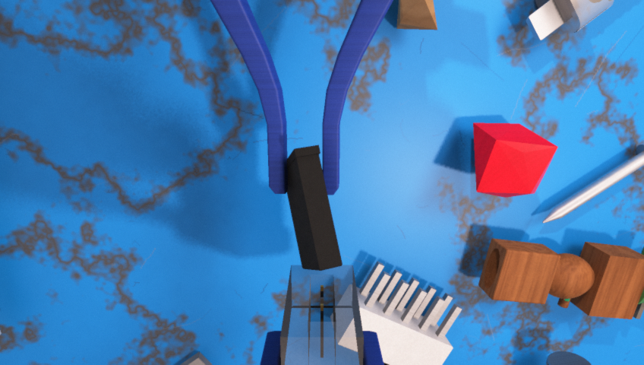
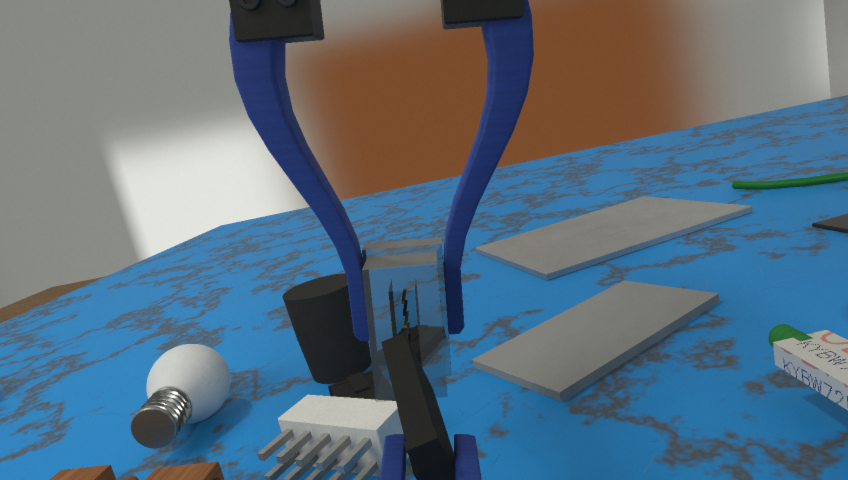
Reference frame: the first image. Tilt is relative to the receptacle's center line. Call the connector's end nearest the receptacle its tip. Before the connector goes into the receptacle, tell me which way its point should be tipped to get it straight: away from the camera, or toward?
Away
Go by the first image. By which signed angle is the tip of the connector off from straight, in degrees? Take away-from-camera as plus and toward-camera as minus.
-23°
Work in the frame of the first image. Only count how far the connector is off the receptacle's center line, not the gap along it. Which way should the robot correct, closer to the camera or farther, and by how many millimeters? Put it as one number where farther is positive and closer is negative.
-6 mm
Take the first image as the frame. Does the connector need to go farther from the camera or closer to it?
Closer to the camera, by 6 mm.
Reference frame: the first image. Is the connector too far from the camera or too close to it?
Too far from the camera, by 6 mm.
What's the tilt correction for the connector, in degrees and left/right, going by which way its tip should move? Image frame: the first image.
12° left
